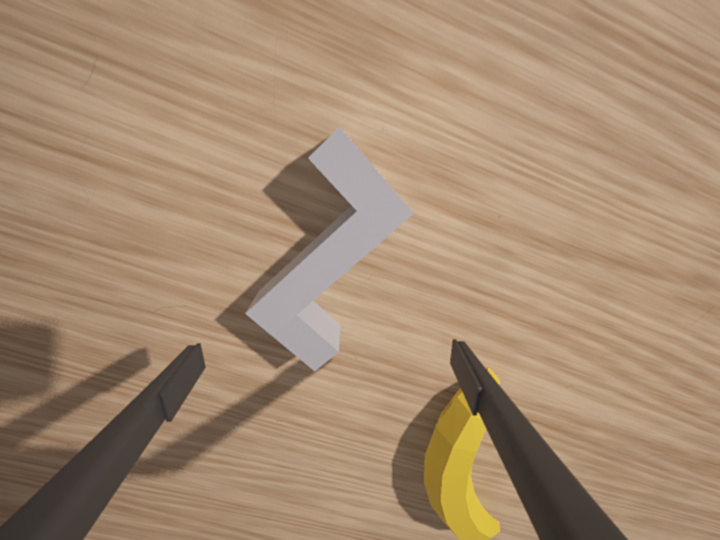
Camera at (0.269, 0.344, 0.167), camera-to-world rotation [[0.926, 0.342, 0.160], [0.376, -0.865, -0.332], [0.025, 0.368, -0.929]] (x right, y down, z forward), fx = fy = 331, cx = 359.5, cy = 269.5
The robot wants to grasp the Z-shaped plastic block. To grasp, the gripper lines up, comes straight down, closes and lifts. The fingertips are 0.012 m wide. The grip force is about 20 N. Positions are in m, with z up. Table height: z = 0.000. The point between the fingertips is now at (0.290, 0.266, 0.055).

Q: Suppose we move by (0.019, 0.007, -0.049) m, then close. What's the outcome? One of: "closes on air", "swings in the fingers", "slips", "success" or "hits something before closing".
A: hits something before closing

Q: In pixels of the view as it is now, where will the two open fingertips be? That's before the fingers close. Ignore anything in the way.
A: (279, 299) and (462, 297)

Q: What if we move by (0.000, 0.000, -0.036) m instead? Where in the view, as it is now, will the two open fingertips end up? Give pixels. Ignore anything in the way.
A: (233, 311) and (430, 308)

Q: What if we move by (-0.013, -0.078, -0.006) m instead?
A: (147, 464) and (351, 459)

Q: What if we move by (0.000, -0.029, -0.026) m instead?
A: (212, 367) and (410, 364)

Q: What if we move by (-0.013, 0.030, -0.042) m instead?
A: (227, 244) and (432, 243)

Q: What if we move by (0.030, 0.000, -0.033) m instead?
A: (289, 332) and (483, 329)

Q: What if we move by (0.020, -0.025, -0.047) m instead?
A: (264, 349) and (438, 346)

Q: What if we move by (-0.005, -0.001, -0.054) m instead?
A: (233, 294) and (413, 292)
